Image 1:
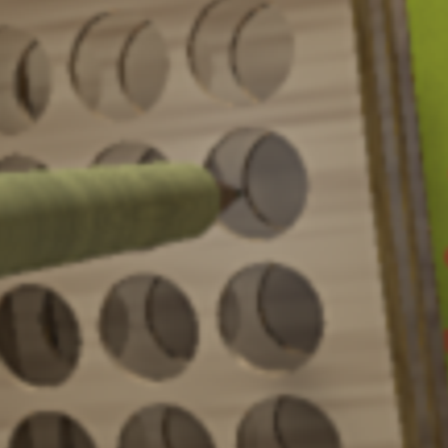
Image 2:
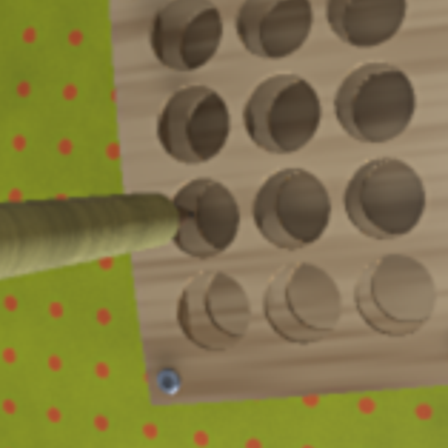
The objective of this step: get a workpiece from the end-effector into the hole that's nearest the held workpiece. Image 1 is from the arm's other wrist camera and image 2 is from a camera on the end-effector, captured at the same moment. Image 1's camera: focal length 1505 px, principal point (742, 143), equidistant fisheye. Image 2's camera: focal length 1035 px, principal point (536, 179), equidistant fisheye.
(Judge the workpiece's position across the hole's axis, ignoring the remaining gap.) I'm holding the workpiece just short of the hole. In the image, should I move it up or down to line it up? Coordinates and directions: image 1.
up
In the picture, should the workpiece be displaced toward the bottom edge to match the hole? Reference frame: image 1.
No
